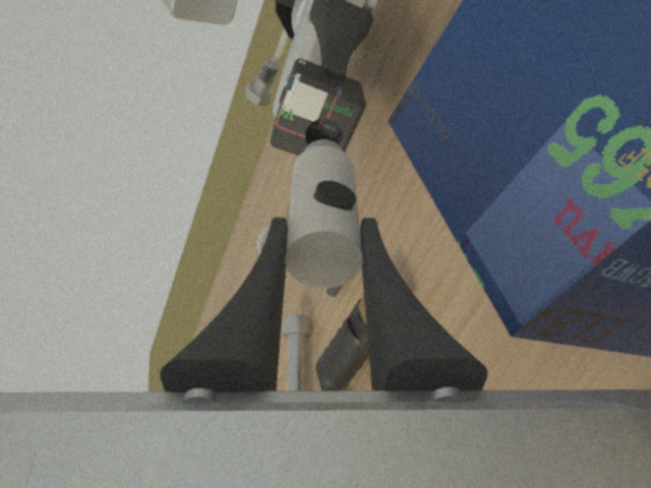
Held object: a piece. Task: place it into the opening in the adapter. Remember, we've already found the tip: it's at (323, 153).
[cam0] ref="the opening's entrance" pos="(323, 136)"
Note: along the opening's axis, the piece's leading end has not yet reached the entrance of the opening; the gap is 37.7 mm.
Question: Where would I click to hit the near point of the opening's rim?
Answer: (323, 118)
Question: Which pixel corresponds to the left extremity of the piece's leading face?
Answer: (309, 153)
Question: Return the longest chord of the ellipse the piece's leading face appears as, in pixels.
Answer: 29 px
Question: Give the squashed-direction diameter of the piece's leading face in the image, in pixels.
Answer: 26 px
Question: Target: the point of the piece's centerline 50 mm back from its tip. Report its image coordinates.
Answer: (324, 251)
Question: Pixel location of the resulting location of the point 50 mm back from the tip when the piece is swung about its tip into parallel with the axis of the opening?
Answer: (323, 245)
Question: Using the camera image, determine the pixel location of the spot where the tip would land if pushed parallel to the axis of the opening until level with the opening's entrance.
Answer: (323, 110)
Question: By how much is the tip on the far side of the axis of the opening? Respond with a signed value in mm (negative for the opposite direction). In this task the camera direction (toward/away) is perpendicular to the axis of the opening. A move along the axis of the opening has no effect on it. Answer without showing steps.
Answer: -10.8
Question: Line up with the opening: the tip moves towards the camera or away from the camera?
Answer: Away
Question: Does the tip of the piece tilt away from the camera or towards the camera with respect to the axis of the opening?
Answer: Towards
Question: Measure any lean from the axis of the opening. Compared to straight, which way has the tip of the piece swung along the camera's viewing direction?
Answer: Toward the camera
